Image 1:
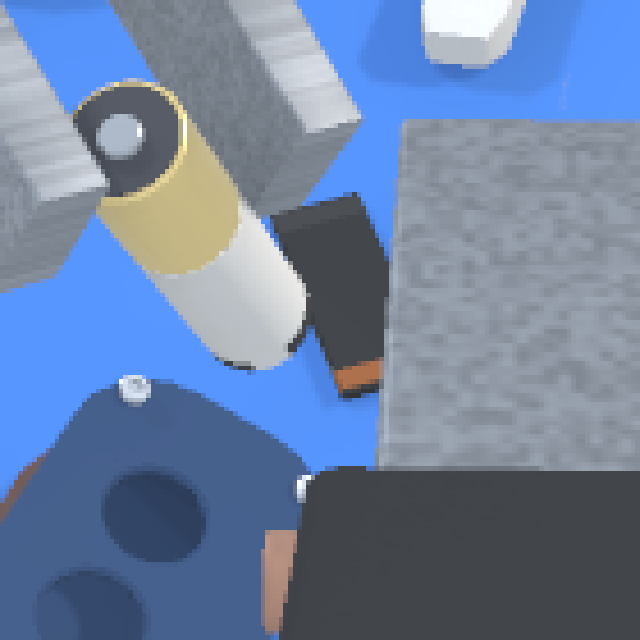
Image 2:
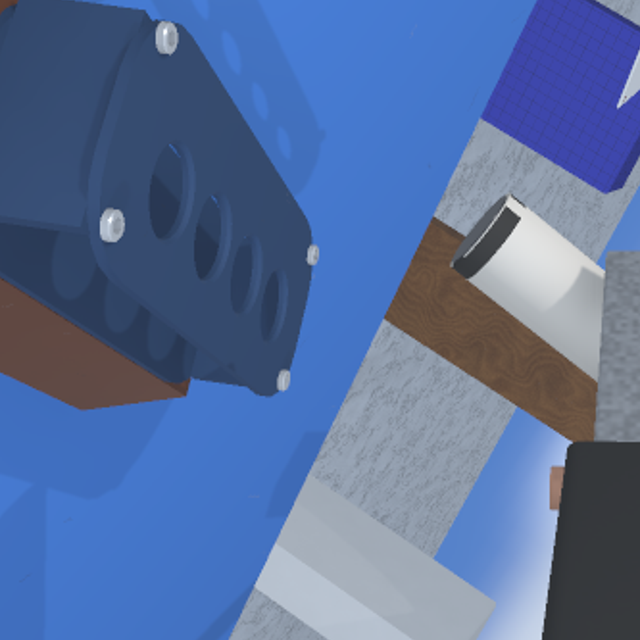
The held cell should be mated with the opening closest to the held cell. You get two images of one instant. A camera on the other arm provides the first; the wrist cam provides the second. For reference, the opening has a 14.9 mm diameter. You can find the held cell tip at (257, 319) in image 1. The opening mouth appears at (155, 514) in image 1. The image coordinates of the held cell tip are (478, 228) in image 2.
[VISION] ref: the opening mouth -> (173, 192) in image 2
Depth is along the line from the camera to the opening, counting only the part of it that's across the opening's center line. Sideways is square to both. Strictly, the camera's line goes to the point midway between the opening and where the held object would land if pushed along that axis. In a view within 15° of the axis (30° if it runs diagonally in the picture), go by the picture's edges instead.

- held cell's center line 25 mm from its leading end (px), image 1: (195, 237)
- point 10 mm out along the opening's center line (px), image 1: (173, 479)
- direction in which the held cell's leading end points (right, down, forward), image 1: [0.24, 0.30, 0.92]
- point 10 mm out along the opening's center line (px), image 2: (236, 201)
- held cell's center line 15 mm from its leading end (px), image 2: (554, 289)
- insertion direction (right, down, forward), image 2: [-0.99, -0.14, 0.03]
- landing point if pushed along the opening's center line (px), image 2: (168, 184)
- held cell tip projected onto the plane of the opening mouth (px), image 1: (165, 503)

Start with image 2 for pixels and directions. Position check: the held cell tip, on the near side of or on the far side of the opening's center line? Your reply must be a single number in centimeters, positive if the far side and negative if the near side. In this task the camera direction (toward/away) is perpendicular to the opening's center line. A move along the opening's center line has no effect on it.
-0.2

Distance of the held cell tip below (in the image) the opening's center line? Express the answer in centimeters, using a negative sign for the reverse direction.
-0.1

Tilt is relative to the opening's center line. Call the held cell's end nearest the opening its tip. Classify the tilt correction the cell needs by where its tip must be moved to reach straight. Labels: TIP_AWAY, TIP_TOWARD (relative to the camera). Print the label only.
TIP_AWAY

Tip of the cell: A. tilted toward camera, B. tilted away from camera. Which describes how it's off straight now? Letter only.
A

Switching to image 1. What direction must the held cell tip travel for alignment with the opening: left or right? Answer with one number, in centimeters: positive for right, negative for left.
-0.1
